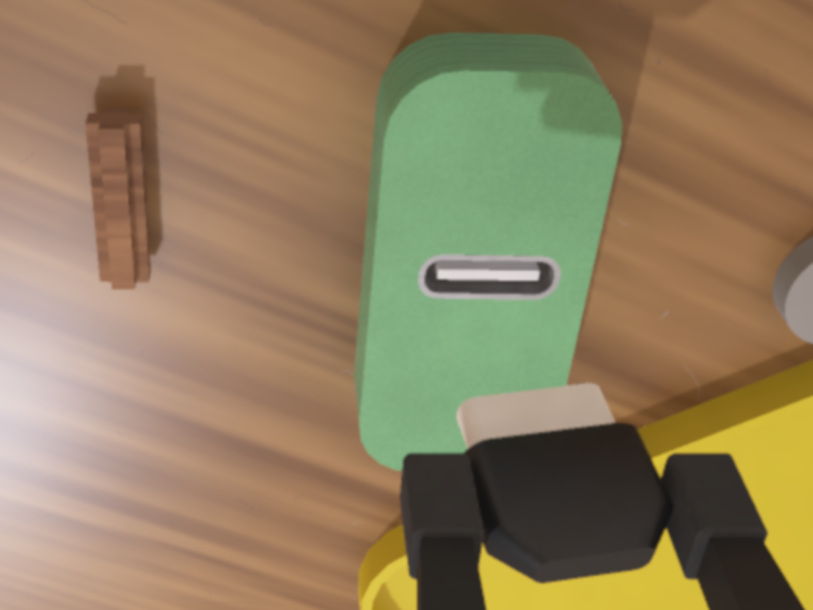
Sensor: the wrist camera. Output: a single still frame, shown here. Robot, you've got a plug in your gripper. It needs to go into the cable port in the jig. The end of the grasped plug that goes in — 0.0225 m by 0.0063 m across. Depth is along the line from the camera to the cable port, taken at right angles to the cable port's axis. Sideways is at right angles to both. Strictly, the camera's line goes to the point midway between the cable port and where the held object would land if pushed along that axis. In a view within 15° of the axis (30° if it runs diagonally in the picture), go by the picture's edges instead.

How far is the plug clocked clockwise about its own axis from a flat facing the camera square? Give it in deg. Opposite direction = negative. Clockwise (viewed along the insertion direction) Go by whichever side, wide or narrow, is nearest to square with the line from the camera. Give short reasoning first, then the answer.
Across its leading end, its midline runs from (456, 411) to (598, 393)
Square to the camera, that would run from (458, 429) to (599, 374)
So it's rolled about 24° clockwise
So: 24
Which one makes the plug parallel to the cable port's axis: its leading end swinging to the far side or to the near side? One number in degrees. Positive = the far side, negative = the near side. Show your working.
If it were straight, the plug would be seen about 39° from end-on
It's seen about 54° from end-on
Its back end leans 54 - 39 = 15° to the far side, so its leading end points to the near side
So: 15
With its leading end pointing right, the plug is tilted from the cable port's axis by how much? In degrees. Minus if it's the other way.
-4
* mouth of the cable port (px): (489, 277)
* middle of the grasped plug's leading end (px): (528, 402)
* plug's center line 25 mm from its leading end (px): (583, 538)
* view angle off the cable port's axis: 33 deg
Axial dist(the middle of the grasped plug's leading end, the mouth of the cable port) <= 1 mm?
no
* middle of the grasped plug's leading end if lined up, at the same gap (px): (526, 402)
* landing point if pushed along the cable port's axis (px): (490, 277)
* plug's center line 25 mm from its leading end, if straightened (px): (561, 514)
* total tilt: 16 deg
